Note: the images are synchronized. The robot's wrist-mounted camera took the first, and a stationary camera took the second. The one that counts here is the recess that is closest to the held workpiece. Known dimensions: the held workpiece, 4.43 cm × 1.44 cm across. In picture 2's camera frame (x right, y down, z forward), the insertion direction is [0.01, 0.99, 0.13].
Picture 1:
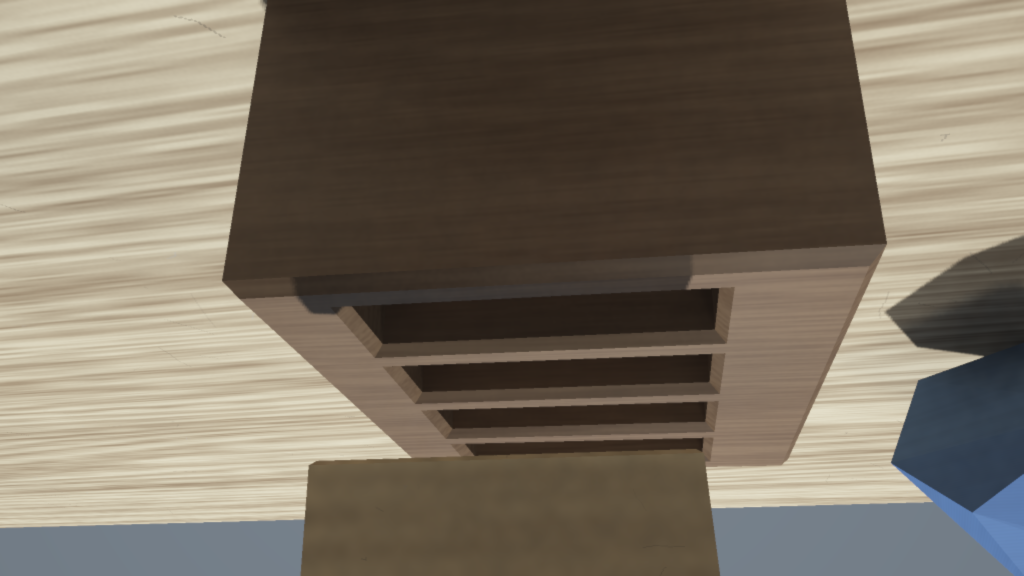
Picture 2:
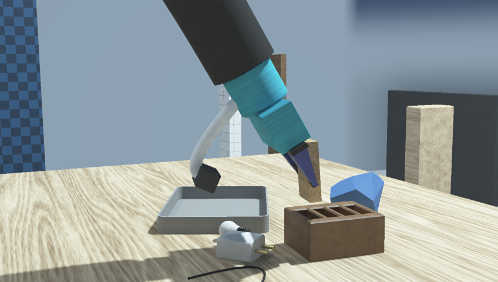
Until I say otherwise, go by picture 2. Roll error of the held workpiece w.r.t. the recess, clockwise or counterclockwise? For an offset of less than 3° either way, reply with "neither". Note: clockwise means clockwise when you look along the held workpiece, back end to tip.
Clockwise

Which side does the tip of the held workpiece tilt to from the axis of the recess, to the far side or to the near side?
Near side

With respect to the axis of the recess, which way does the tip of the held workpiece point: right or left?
Right

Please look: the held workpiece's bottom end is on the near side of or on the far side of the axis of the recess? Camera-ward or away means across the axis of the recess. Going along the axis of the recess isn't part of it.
Near side

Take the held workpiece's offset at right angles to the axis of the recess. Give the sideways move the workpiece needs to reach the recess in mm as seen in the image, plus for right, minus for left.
-1.6 mm
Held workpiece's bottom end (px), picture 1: (507, 471)
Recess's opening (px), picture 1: (536, 326)
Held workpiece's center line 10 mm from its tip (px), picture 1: (509, 556)
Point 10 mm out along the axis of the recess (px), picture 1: (535, 402)
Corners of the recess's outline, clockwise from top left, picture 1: (345, 311), (720, 292), (715, 340), (381, 354)
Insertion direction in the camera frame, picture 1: [0.02, -0.91, 0.41]
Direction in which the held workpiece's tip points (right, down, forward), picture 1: [-0.03, -0.89, 0.46]
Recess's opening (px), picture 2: (308, 213)
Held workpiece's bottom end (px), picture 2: (310, 198)
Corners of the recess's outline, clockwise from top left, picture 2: (295, 209), (306, 208), (323, 217), (311, 218)
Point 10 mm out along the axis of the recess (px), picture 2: (308, 205)
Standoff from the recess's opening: 18.4 mm
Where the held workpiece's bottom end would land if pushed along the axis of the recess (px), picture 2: (310, 214)
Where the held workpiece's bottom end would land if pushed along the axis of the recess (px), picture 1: (509, 327)

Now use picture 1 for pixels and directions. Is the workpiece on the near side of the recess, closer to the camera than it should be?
No

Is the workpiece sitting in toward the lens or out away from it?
out

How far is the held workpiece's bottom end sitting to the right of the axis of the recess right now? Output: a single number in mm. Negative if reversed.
-3.3

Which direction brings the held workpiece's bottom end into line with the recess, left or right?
Right
